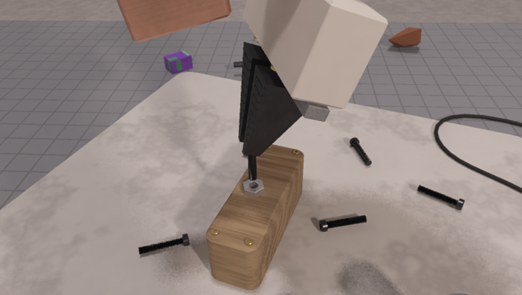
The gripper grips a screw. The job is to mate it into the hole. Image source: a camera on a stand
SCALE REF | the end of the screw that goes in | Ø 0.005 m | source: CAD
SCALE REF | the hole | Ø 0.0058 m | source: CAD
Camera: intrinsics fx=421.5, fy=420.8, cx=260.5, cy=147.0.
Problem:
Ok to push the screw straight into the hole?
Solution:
Yes. It's lined up and straight, so push it straight in.
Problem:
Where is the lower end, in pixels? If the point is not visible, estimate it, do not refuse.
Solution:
[252, 178]
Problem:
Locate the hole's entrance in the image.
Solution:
[253, 184]
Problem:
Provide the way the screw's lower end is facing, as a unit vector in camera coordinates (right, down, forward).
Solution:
[0.02, 0.80, 0.60]
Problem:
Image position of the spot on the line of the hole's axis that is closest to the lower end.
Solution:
[253, 178]
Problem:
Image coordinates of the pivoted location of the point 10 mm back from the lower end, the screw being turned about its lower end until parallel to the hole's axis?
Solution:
[252, 165]
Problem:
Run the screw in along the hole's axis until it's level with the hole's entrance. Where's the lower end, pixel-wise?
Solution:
[253, 184]
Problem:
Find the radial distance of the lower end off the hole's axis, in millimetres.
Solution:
0.2 mm
